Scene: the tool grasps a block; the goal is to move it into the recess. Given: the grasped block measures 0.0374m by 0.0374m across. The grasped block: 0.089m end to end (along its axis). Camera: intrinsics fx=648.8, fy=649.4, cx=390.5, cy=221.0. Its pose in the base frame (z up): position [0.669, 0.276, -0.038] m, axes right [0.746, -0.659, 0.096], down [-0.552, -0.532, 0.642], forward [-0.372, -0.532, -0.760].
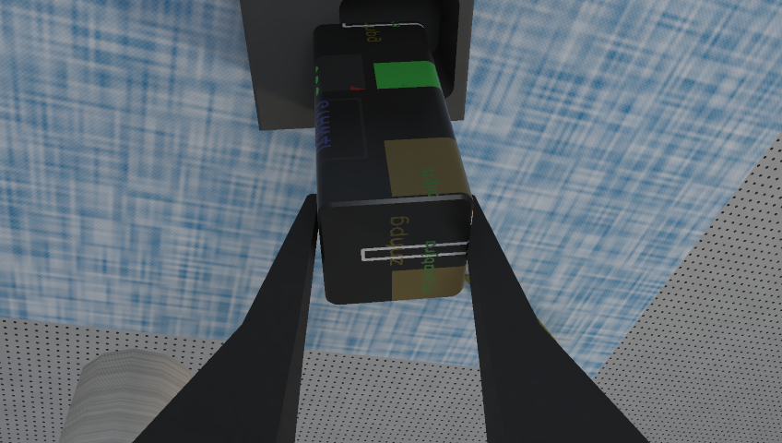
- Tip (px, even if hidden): [369, 71]
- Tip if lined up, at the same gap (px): [400, 53]
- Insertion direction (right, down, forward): [-0.10, -0.64, 0.76]
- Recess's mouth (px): [399, 50]

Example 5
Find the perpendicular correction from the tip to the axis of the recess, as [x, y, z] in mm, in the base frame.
[12.0, -2.5, 0.0]

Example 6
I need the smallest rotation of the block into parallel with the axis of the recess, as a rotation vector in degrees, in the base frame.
[-3, 2, 0]
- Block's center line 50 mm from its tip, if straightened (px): [381, 151]

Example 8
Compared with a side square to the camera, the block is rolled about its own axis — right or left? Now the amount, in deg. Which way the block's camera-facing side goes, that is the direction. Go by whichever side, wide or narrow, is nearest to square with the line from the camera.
Right, 6.2 deg
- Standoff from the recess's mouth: 2 mm

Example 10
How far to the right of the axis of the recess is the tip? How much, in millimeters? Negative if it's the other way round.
-12

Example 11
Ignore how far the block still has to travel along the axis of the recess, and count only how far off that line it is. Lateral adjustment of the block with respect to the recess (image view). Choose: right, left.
Right

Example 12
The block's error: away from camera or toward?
Away from the camera.

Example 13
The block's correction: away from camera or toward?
Toward the camera.

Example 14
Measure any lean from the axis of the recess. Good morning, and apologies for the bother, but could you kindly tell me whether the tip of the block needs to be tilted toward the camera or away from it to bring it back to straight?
Away

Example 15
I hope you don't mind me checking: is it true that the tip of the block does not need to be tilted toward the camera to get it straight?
Yes
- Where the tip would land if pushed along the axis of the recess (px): [369, 68]

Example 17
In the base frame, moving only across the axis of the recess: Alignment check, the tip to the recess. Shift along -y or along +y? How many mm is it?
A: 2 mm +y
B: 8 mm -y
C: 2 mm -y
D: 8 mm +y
C
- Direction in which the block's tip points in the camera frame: [-0.10, -0.69, 0.72]
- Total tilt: 3.7 deg
